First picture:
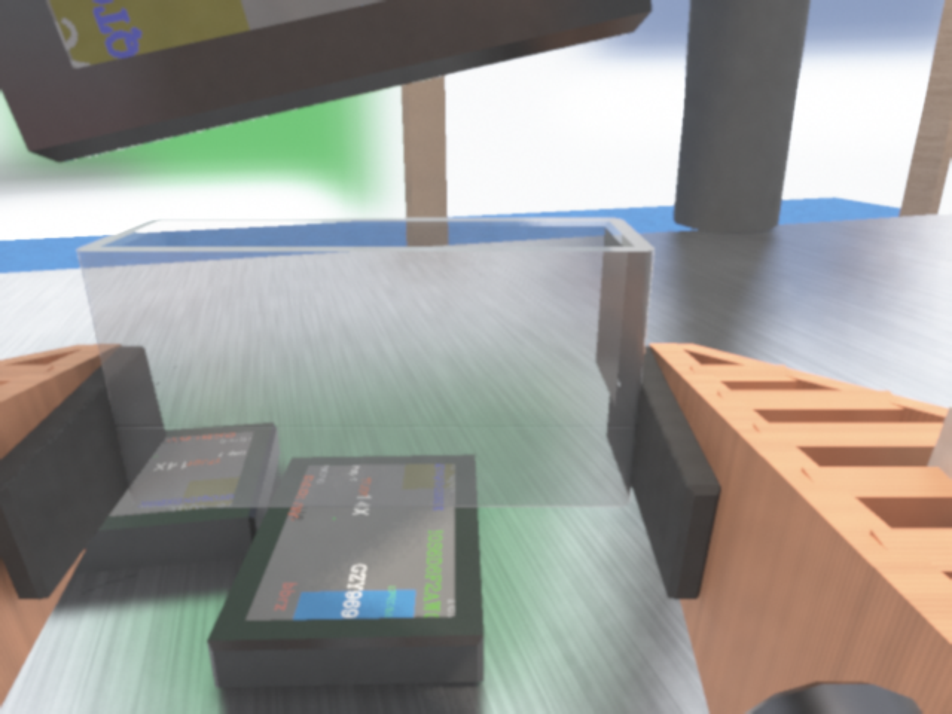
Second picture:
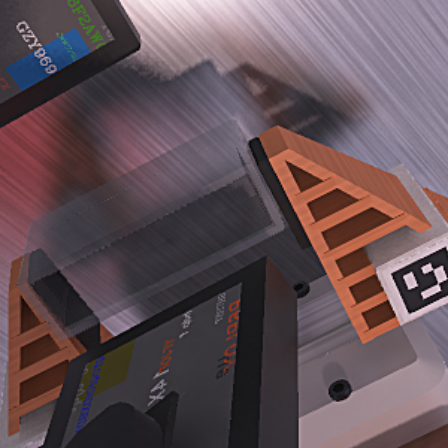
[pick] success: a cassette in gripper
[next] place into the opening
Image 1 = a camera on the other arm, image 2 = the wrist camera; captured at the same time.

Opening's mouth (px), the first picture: x=376, y=232
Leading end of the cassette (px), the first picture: x=355, y=96
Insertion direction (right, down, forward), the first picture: [0.00, 0.93, 0.36]
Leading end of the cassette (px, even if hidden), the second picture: x=181, y=324
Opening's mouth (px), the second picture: x=152, y=255
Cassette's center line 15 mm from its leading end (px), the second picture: x=170, y=385
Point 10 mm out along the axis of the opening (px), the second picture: x=155, y=283
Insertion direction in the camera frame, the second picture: [-0.19, -0.52, 0.84]
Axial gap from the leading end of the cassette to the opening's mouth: 11 mm
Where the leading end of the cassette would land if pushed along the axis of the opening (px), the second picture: x=177, y=289
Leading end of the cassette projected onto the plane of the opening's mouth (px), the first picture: x=364, y=254
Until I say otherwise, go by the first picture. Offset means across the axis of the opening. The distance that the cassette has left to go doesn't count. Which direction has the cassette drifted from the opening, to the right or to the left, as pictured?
It has drifted to the left.
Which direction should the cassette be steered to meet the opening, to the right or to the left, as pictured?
It should be steered to the right.
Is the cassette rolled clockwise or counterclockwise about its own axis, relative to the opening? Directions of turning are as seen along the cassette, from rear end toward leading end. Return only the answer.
Counterclockwise
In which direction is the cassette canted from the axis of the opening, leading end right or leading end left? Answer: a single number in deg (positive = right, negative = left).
11.9
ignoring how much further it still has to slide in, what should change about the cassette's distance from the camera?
make it farther
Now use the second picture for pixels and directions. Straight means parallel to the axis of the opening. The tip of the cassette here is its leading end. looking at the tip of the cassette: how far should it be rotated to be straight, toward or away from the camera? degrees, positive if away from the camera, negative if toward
+5.9°
